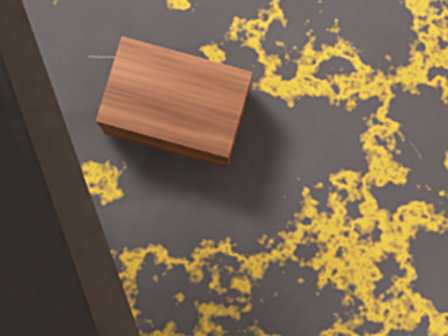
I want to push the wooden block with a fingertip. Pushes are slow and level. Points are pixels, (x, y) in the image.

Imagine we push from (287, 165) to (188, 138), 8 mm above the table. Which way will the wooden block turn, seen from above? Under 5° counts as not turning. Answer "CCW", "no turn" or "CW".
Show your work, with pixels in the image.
In the image, it goes mostly left.
The center of mass is at (176, 104).
The push's line passes below the center of mass.
Pushing left, below the center of mass, turns it clockwise.
Answer: CW
